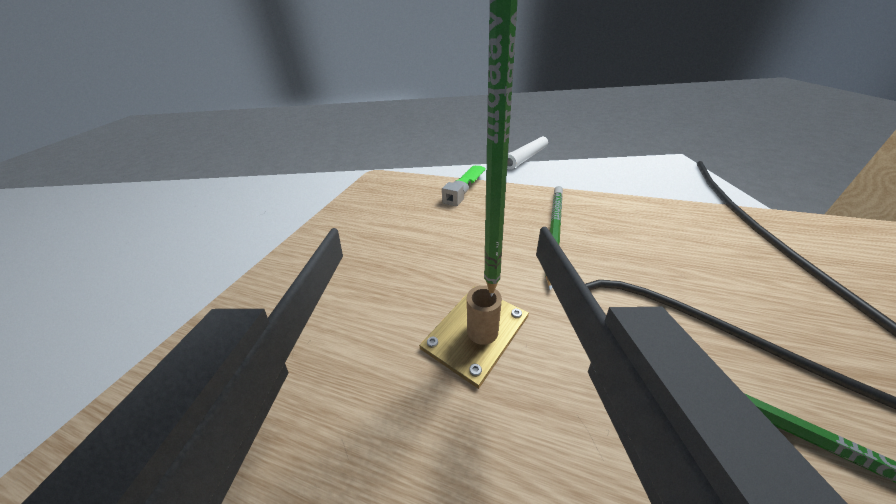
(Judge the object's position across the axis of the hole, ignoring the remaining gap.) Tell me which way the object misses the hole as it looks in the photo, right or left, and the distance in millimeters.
Right, 3.7 millimeters

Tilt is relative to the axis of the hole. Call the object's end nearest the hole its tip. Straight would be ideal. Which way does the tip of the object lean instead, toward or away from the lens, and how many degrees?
Toward the lens, 2°

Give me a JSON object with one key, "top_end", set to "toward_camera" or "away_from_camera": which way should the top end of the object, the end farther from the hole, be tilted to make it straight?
{"top_end": "toward_camera"}

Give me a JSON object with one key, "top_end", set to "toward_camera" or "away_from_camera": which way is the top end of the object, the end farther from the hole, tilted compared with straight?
{"top_end": "away_from_camera"}

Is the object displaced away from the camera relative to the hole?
Yes
